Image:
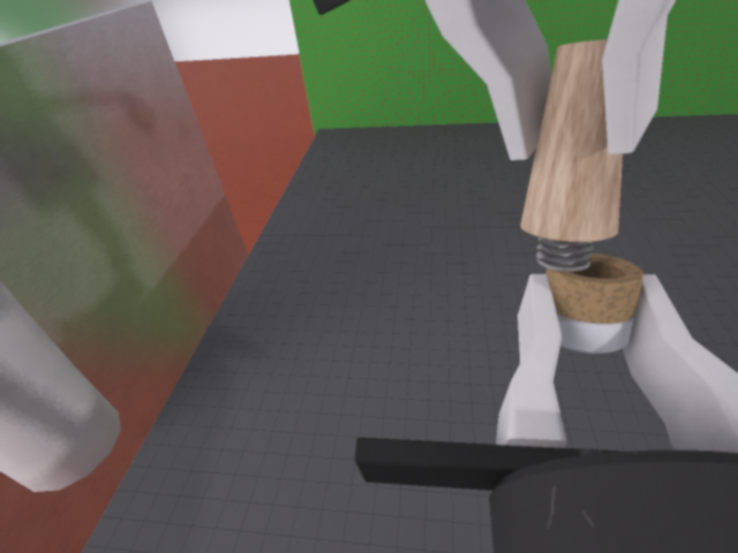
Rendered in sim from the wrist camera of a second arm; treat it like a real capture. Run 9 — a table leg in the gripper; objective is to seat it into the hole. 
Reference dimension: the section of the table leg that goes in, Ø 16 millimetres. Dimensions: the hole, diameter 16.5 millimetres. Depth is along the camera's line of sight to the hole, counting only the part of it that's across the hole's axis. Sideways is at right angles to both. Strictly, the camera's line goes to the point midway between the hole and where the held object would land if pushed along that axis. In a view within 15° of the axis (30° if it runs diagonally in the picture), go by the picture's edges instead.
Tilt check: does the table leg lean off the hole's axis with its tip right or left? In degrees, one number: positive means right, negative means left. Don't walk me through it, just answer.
0
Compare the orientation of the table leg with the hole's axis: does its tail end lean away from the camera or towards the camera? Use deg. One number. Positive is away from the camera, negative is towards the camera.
-1
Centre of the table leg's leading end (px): (562, 262)
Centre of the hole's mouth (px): (593, 266)
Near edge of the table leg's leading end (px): (560, 271)
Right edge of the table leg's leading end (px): (588, 265)
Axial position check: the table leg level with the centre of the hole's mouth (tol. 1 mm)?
Yes
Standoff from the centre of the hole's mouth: 0.3 mm
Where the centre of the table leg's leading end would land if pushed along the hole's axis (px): (562, 263)
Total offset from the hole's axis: 8.6 mm
